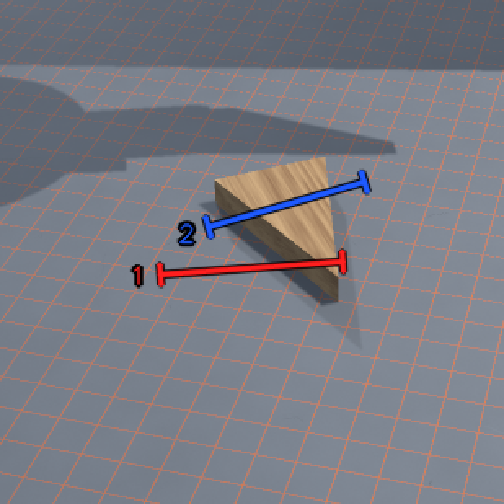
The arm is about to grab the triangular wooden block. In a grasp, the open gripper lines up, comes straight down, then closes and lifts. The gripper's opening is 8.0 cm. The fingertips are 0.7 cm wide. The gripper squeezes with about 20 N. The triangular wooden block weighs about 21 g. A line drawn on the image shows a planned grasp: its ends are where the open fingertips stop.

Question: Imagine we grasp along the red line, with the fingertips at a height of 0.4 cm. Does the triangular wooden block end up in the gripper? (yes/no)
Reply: yes
